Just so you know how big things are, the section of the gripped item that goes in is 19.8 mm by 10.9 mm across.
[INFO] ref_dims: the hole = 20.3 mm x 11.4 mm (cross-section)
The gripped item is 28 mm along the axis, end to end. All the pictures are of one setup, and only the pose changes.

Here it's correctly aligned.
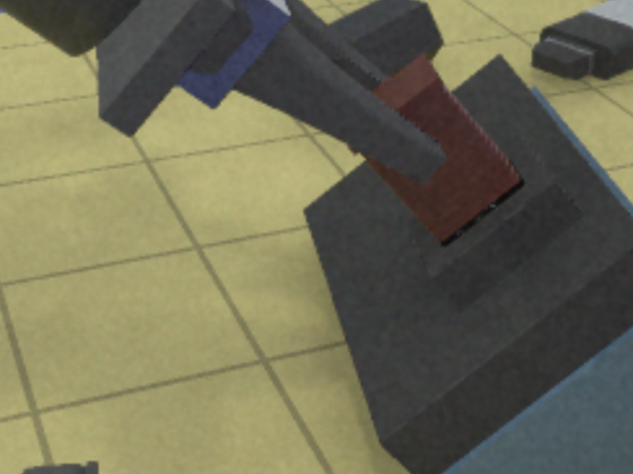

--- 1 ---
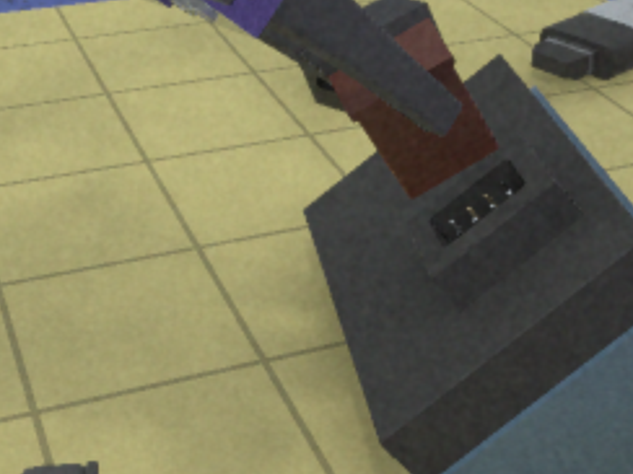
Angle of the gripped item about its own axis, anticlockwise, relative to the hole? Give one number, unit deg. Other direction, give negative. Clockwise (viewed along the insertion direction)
-2

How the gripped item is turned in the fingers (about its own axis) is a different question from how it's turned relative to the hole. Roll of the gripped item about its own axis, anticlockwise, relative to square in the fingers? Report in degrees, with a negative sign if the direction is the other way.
-22

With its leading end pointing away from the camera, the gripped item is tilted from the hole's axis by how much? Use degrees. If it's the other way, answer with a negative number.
19

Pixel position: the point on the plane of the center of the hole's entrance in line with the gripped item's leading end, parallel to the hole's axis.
(478, 194)

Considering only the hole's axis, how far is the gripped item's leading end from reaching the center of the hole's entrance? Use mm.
11 mm

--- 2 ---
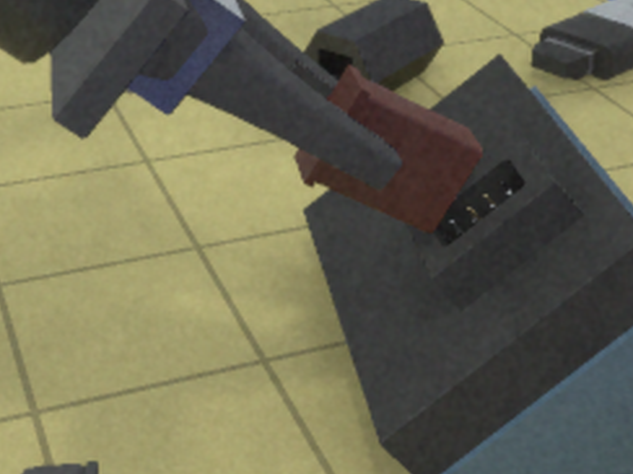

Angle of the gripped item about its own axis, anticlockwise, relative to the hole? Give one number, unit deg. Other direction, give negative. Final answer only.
0

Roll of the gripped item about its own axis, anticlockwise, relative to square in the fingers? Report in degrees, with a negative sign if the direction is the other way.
-2

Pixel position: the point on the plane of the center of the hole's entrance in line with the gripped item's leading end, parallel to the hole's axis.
(468, 201)

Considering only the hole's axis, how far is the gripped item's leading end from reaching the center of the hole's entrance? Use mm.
6 mm

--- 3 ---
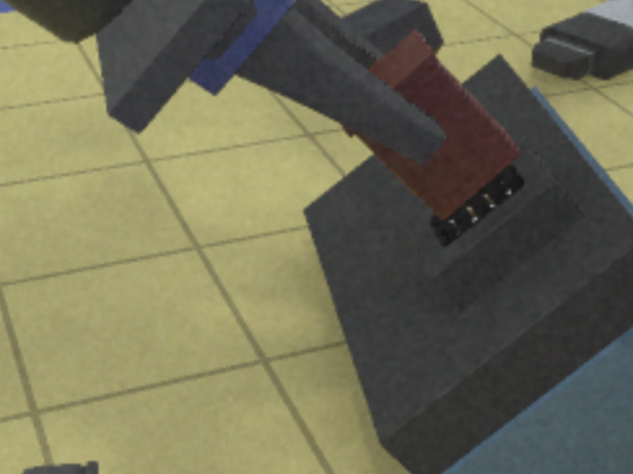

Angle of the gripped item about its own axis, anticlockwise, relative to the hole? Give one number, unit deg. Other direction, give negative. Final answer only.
0

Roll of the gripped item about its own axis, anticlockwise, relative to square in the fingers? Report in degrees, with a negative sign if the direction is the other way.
0

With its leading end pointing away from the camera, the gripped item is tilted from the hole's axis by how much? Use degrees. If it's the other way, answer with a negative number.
1

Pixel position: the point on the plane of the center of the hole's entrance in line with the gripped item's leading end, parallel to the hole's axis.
(494, 198)

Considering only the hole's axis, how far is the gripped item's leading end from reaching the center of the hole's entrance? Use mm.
7 mm

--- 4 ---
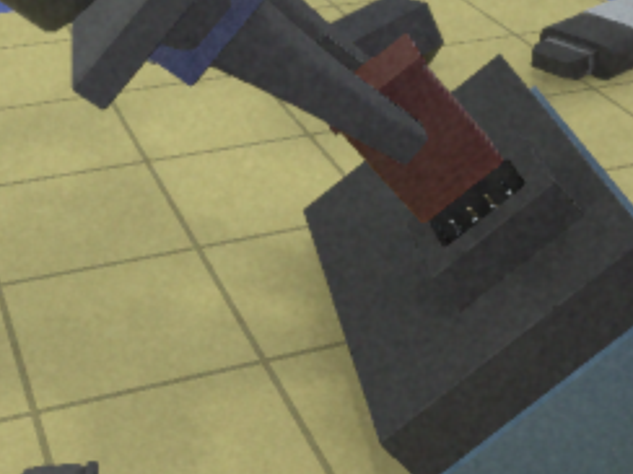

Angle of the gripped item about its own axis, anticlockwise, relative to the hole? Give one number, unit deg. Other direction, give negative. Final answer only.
0

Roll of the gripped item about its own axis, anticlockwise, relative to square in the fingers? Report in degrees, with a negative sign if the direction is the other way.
0

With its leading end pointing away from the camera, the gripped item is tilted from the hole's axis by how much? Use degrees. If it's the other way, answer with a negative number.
0

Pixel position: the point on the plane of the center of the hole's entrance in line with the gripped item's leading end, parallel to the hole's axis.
(475, 202)

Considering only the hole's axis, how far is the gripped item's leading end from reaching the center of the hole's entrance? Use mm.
7 mm

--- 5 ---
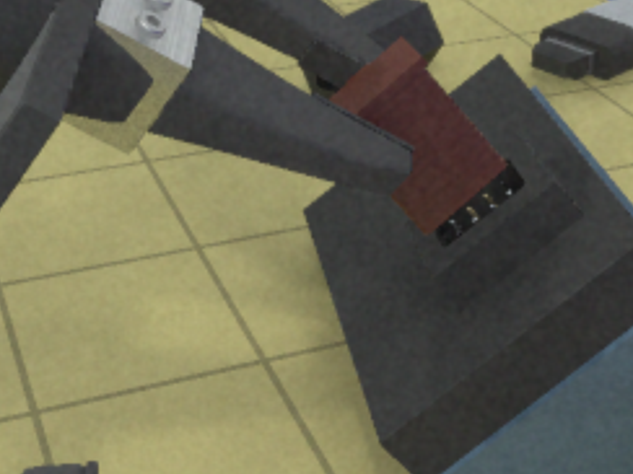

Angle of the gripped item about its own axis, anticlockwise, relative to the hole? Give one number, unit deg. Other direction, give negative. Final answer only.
5

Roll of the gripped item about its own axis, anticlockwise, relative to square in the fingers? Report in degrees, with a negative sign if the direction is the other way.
23

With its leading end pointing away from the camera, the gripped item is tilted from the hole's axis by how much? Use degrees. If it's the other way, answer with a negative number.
0

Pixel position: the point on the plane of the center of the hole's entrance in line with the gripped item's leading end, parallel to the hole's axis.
(489, 225)

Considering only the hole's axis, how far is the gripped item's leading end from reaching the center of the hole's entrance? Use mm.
10 mm

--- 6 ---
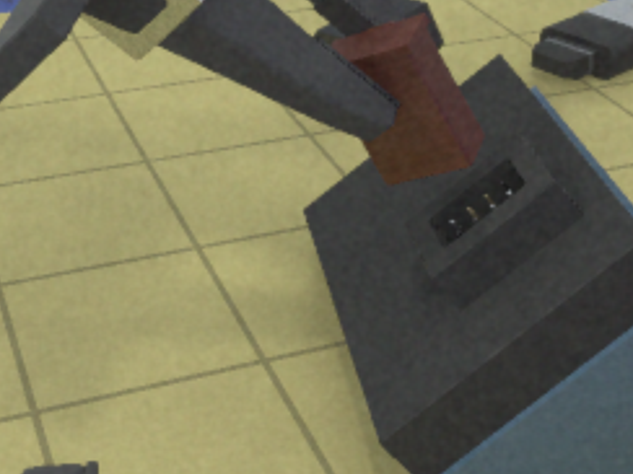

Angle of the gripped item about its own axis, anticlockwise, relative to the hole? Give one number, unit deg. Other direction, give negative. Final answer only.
-32

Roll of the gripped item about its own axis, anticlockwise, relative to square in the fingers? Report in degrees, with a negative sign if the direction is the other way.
-4

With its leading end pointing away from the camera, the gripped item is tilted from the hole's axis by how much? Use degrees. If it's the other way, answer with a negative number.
-4

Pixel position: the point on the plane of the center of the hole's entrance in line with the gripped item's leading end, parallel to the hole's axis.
(461, 190)

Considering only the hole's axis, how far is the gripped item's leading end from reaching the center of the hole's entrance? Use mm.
9 mm
